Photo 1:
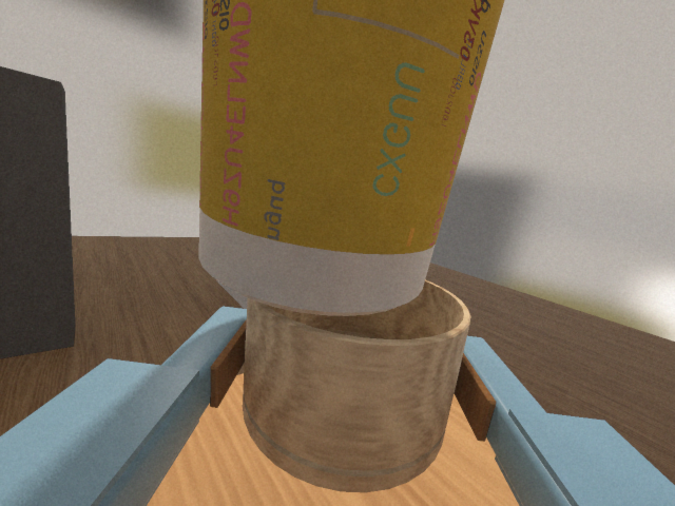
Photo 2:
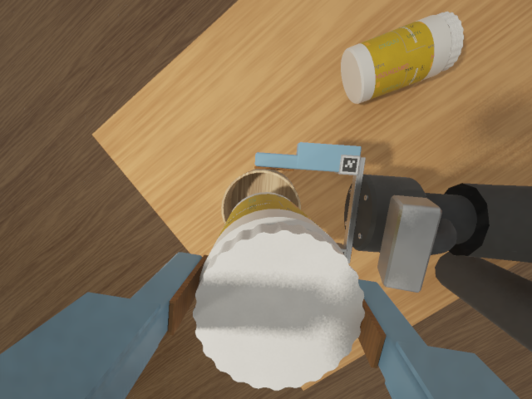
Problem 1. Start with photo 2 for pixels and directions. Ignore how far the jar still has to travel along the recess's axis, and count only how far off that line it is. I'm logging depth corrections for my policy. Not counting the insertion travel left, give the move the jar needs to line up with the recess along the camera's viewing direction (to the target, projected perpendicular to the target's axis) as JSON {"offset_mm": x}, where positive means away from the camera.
{"offset_mm": -13.1}

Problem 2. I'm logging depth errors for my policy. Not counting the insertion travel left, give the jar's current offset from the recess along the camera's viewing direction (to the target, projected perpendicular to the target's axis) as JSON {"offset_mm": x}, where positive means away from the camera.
{"offset_mm": 13.1}

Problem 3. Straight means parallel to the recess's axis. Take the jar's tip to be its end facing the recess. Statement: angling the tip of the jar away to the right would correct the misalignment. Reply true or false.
true

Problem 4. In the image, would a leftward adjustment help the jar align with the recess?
Yes

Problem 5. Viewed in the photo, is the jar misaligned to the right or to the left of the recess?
Right

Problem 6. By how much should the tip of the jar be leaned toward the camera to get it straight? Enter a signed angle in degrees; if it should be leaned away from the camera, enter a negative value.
4°
